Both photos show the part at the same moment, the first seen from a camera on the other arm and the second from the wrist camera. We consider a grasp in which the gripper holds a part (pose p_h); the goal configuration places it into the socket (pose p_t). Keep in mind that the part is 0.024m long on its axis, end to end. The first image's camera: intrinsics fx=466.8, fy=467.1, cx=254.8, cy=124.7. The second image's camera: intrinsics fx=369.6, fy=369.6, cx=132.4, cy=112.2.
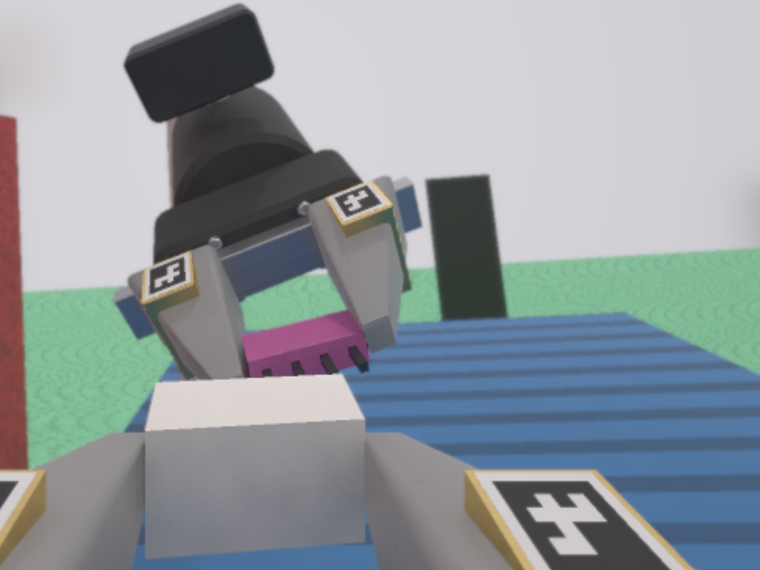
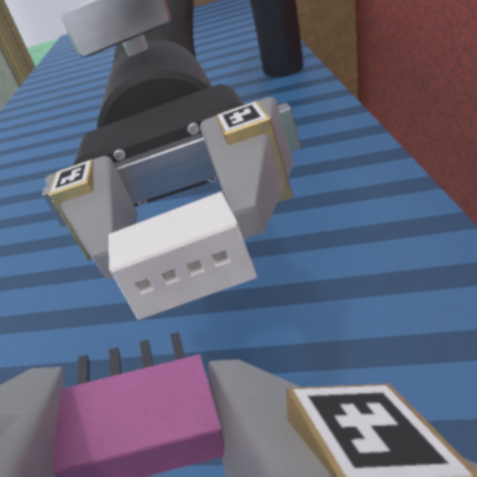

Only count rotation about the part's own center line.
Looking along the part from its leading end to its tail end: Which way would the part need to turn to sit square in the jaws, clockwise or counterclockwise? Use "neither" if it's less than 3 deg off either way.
Counterclockwise
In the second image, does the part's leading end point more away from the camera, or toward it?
Away
